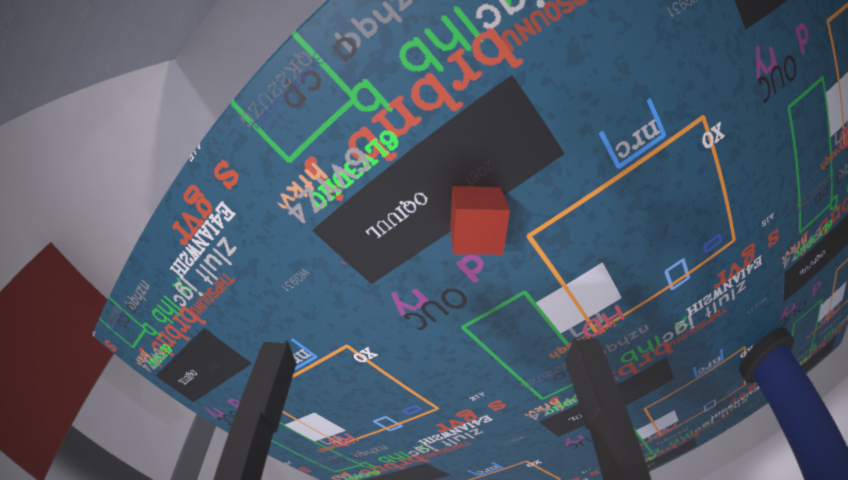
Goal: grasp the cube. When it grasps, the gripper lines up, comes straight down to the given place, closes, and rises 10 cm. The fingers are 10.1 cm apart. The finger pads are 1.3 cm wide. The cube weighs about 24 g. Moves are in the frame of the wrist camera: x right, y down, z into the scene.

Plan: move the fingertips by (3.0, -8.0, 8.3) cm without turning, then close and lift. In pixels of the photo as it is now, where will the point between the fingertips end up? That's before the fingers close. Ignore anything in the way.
(480, 171)

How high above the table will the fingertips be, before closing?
1.3 cm

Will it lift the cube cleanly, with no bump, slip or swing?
No
